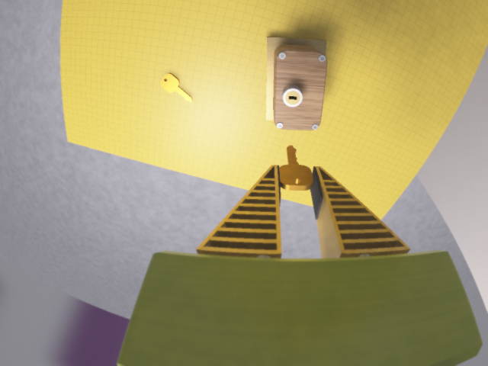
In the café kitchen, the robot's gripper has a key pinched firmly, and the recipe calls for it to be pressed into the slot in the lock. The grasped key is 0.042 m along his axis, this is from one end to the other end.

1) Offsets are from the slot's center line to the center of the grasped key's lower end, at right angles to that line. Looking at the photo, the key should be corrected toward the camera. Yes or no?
Yes

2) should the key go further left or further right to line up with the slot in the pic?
further right

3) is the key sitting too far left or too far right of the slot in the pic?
too far left
